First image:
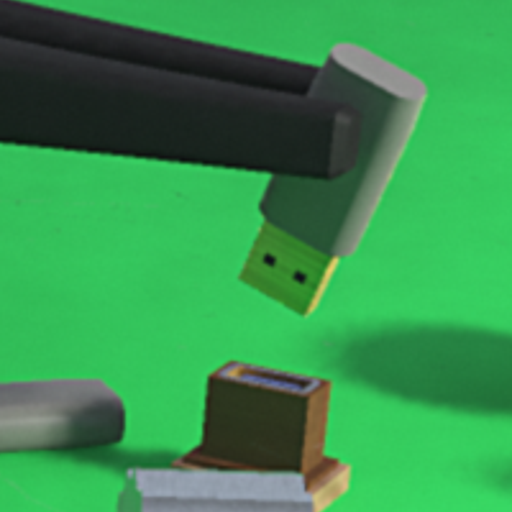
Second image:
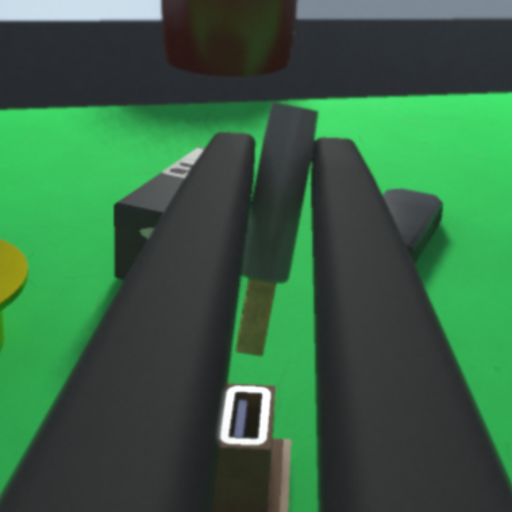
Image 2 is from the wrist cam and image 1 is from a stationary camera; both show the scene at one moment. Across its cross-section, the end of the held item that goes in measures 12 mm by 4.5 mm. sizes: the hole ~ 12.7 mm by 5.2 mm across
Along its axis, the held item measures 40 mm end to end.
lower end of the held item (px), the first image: [276, 293]
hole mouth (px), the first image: [269, 378]
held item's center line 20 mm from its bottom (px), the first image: [326, 185]
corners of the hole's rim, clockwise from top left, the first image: [224, 375], [237, 366], [314, 381], [301, 391]
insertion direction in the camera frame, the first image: [-0.03, 0.90, 0.43]
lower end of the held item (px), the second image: [249, 346]
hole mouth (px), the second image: [246, 414]
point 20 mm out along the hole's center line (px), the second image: [250, 311]
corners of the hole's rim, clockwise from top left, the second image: [234, 390], [263, 392], [259, 440], [227, 438]
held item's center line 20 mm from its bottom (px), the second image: [272, 226]
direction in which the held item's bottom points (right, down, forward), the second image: [-0.18, 0.98, -0.05]
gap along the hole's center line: 13.6 mm
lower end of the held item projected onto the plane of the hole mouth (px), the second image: [246, 415]
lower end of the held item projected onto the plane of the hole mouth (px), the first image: [267, 378]
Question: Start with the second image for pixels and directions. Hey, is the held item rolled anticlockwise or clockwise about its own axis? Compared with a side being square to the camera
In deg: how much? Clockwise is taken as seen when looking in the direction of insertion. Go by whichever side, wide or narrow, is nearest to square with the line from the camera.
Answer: 2° anticlockwise
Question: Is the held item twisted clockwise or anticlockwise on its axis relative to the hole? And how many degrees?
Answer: 1° anticlockwise
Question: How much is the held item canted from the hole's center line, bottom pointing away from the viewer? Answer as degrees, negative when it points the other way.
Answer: -20
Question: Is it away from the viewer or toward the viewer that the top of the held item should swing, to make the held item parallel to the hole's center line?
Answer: toward
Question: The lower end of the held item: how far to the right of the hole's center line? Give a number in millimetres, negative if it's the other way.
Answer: +0.1
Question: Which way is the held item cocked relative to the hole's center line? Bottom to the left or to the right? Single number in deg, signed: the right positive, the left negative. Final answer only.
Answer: -8
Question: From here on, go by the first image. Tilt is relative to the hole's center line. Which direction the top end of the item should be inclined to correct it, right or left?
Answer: It should be inclined to the left.
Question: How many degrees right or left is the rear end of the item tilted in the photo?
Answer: 16° right.
